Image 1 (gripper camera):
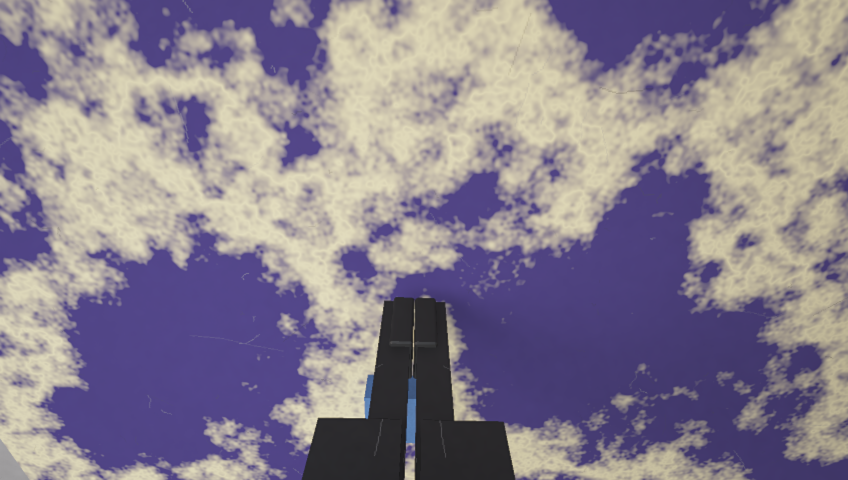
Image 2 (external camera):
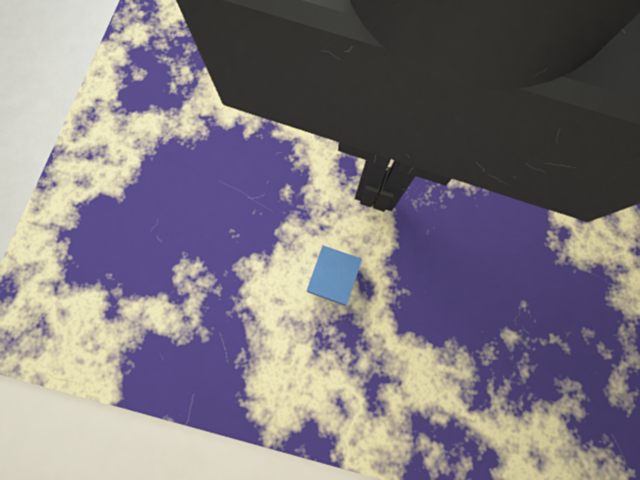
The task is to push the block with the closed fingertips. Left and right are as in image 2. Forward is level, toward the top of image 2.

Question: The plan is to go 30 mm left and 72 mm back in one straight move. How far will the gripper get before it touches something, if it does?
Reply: About 28 mm
